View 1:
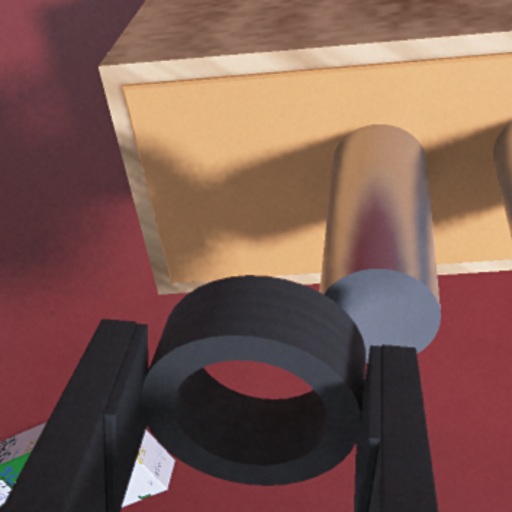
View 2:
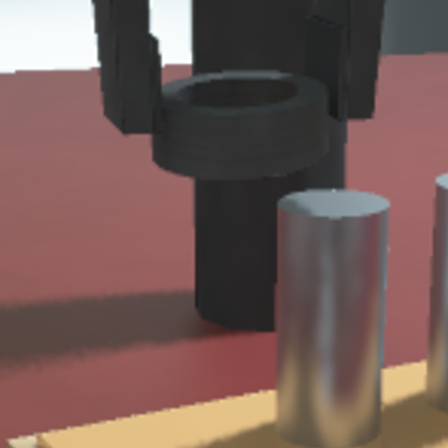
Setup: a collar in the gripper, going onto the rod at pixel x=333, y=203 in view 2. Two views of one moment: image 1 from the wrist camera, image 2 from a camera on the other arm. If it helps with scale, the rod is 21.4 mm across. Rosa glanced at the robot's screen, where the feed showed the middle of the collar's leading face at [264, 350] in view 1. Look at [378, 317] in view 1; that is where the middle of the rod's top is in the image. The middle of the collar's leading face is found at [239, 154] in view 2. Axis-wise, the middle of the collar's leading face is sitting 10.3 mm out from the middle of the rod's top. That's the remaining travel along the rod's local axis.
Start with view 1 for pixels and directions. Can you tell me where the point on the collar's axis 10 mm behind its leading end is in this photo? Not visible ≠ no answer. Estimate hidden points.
[252, 404]

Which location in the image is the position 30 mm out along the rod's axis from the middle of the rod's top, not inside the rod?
[377, 477]

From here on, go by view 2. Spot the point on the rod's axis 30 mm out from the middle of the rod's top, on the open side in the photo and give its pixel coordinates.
[337, 42]

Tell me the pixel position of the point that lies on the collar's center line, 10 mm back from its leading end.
[237, 101]

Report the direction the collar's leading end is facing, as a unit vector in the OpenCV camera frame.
[0.05, 0.89, 0.46]

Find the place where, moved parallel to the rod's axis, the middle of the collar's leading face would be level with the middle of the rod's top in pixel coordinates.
[239, 208]

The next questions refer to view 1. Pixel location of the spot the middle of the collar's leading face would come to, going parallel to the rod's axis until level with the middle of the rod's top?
[273, 303]

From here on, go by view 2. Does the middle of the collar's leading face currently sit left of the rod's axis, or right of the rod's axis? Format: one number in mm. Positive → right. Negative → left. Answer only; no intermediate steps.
-17.9

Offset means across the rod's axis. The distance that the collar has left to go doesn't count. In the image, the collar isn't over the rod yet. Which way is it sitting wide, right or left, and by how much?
Left, 17.9 mm

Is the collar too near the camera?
Yes

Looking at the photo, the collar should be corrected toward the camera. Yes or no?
No

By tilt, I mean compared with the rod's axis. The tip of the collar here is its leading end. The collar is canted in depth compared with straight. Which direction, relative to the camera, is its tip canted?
Away from the camera

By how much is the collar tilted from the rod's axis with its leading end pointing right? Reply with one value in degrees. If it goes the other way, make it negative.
1
